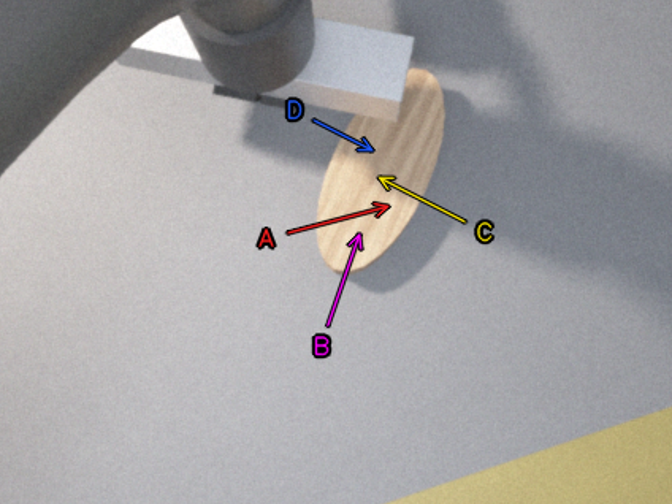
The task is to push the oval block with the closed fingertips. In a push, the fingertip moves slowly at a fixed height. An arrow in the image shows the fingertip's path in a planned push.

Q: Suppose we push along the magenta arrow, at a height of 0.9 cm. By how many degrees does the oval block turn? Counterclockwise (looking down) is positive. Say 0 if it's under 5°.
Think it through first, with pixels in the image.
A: The push goes from (327, 325) to (359, 234).
In the image, it goes mostly up.
The center of mass is at (380, 173).
The push's line passes through the center of mass.
Pushing up, through the center of mass, slides it with almost no turn.
Answer: 0
